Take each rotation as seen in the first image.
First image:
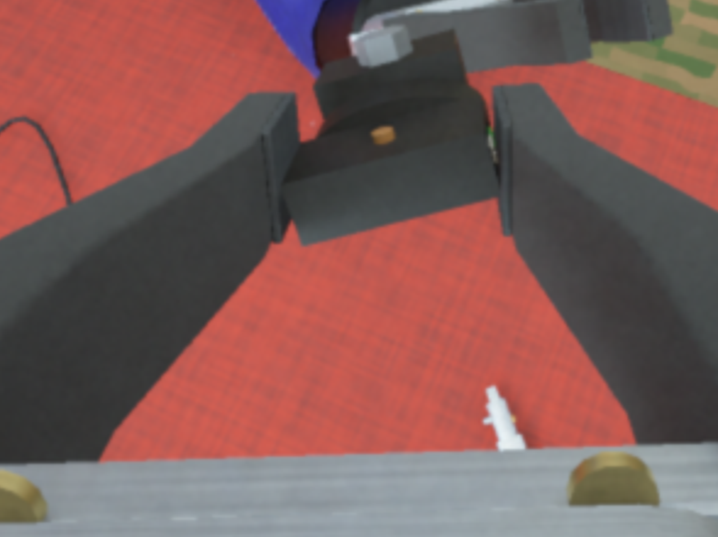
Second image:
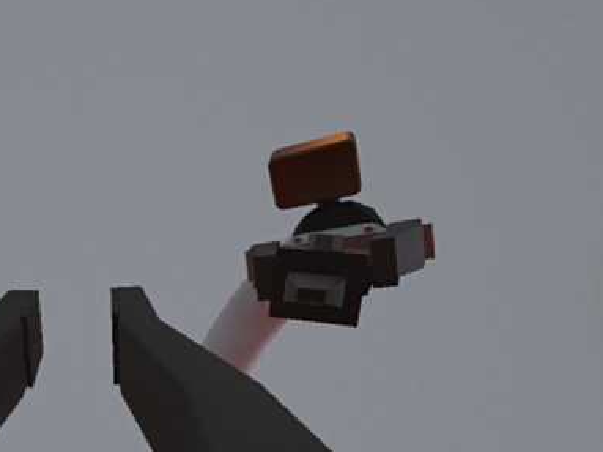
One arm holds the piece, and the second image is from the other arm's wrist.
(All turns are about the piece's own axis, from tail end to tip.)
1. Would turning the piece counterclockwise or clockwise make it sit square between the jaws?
clockwise
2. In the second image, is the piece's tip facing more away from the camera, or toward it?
toward
